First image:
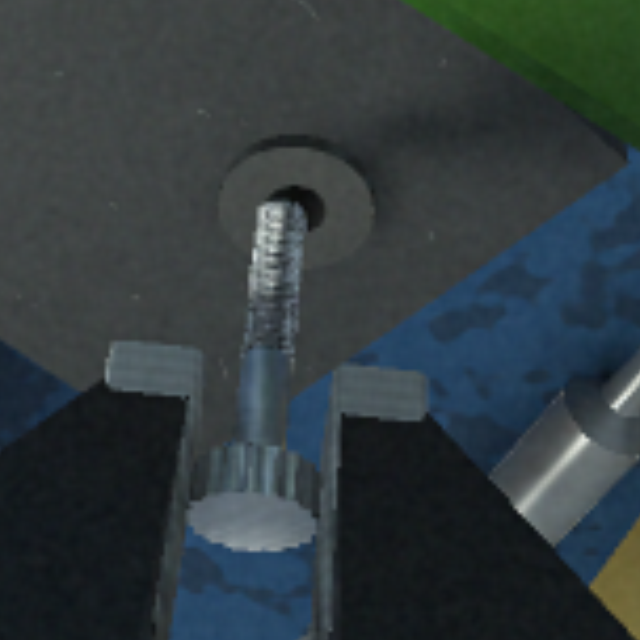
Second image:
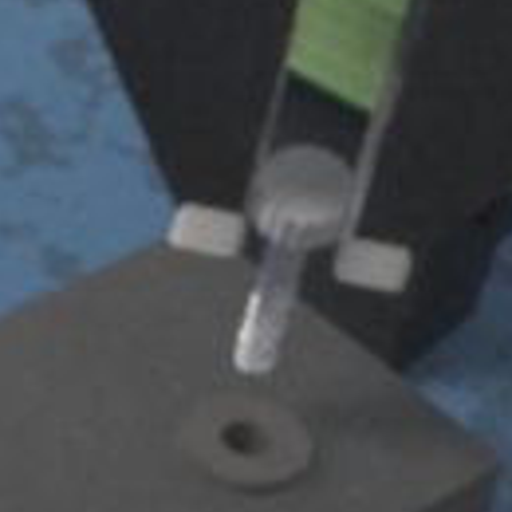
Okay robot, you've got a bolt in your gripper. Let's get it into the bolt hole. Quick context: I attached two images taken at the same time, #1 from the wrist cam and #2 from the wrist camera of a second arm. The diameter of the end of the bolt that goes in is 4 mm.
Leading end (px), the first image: [281, 213]
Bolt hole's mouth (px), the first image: [295, 210]
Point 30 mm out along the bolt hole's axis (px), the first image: [270, 471]
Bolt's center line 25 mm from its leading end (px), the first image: [255, 489]
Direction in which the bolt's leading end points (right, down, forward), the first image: [0.08, -0.80, 0.60]
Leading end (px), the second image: [254, 358]
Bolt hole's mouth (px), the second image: [246, 438]
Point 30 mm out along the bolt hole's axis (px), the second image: [310, 205]
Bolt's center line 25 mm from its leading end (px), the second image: [301, 201]
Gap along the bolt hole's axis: 6.7 mm
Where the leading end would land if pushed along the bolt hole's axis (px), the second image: [241, 406]
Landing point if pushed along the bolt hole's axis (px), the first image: [287, 164]

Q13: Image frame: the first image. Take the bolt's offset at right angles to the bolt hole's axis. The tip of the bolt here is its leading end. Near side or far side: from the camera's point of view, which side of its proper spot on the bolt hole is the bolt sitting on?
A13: Near side

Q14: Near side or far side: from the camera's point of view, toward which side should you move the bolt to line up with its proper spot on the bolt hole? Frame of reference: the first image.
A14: Far side

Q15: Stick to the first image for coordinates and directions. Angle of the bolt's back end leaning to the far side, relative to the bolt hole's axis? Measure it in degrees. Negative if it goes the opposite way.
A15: 14

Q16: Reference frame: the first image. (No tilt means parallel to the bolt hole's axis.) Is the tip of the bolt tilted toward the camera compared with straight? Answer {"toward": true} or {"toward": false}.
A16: {"toward": true}
